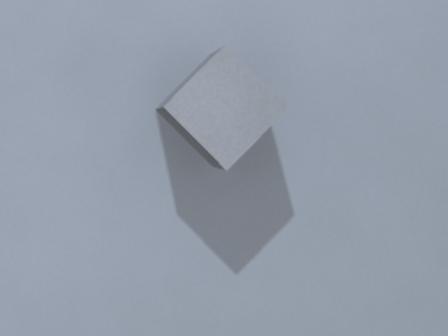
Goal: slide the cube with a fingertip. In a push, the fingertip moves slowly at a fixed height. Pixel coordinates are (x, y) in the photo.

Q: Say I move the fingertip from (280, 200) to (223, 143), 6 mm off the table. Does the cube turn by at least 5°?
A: Yes.
